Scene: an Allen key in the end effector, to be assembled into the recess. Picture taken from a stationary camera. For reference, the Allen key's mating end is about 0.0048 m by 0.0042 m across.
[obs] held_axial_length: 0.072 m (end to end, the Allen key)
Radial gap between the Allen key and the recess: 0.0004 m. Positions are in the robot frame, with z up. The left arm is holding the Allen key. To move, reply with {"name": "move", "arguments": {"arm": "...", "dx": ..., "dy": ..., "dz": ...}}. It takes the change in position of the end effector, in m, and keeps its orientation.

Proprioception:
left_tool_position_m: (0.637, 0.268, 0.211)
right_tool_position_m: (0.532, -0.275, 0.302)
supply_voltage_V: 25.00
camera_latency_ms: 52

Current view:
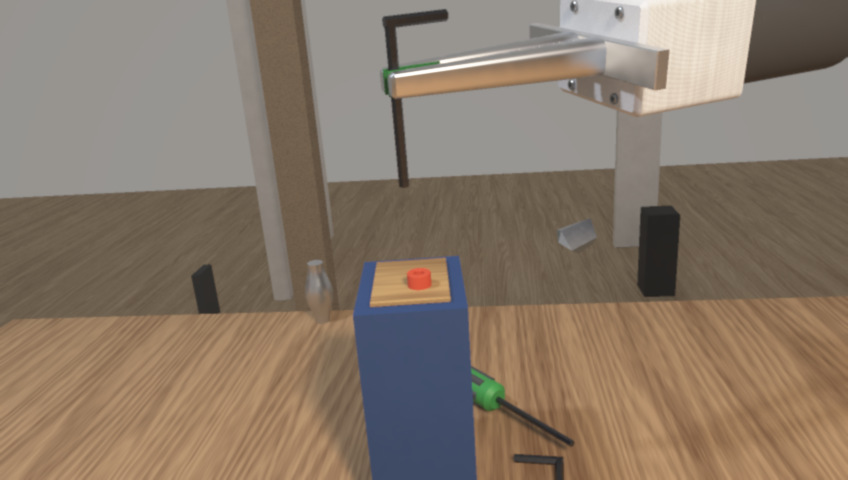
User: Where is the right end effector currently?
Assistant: (0.532, -0.275, 0.302)

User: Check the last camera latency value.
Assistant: 52 ms

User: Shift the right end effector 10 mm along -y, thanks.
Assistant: {"name": "move", "arguments": {"arm": "right", "dx": 0.000, "dy": -0.010, "dz": 0.000}}
